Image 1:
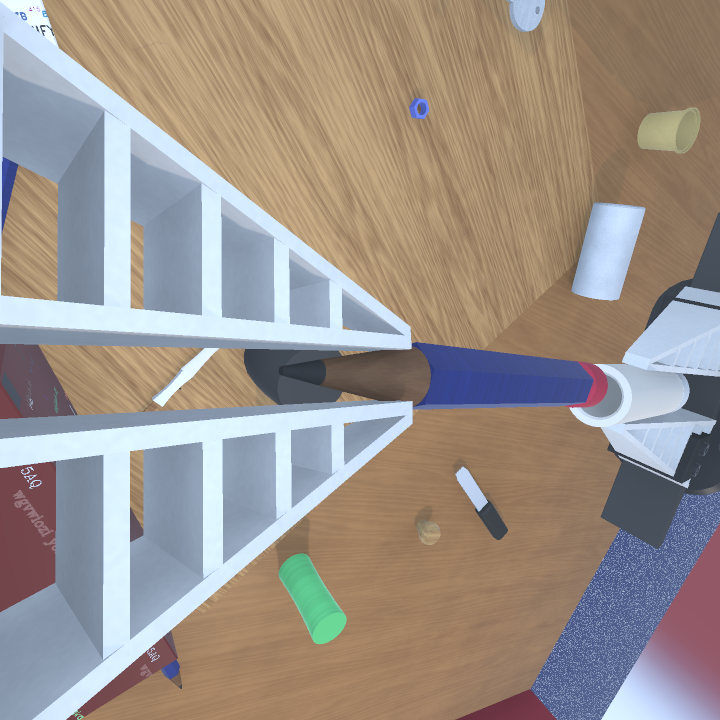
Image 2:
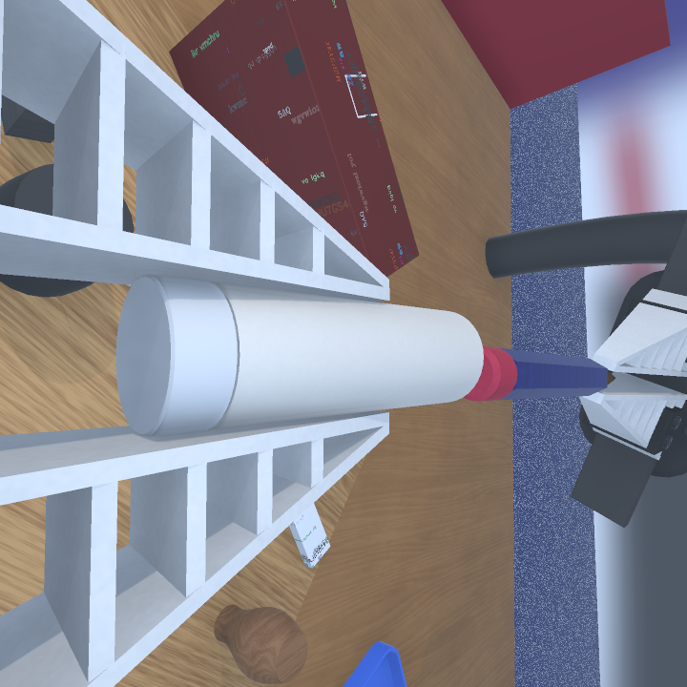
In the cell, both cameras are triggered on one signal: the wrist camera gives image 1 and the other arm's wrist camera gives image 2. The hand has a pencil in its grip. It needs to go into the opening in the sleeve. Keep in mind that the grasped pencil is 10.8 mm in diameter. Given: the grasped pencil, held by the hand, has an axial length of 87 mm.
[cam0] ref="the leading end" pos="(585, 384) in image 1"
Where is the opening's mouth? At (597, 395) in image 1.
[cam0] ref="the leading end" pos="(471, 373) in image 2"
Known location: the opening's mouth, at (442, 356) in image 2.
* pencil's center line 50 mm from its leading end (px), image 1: (463, 379)
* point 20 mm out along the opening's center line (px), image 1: (562, 398)
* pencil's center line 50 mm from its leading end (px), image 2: (570, 376)
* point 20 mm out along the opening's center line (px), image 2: (498, 356)
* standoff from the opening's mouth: 9.6 mm
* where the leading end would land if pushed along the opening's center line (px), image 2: (442, 374)
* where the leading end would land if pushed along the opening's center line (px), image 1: (601, 383)
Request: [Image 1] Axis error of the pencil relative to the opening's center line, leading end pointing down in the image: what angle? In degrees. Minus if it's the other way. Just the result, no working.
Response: 2.5
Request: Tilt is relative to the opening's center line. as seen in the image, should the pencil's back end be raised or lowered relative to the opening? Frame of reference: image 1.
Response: it should be lowered.
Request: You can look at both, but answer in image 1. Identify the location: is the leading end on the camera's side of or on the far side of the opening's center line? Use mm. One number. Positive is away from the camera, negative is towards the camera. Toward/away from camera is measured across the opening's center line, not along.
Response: -1.4
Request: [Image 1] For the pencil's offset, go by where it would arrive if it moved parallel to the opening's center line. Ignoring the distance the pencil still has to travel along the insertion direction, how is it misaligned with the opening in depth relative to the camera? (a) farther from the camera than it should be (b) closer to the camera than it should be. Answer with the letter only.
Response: b
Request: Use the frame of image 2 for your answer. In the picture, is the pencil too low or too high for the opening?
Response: It's too low in the picture.
